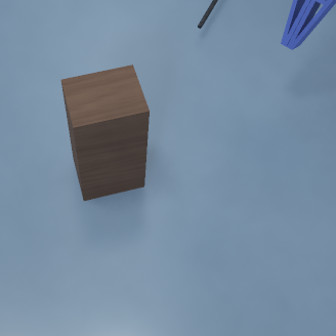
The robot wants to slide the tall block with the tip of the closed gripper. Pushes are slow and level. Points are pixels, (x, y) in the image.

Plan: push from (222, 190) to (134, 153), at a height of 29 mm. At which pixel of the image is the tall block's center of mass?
(106, 138)

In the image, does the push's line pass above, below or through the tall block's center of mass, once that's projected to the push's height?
Through it

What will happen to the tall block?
It slides along with almost no turn.
